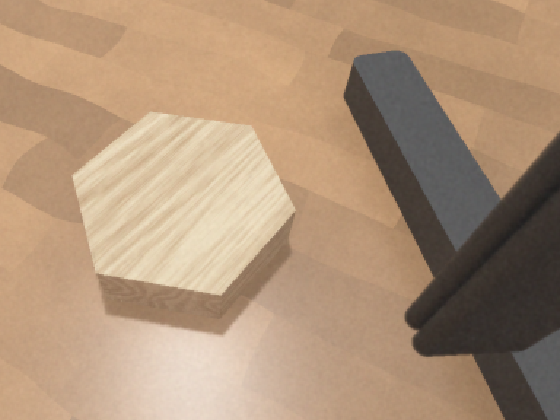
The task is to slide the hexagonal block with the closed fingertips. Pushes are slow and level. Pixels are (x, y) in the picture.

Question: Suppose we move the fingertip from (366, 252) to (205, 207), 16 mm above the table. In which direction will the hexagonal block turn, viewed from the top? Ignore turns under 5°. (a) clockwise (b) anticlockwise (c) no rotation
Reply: c
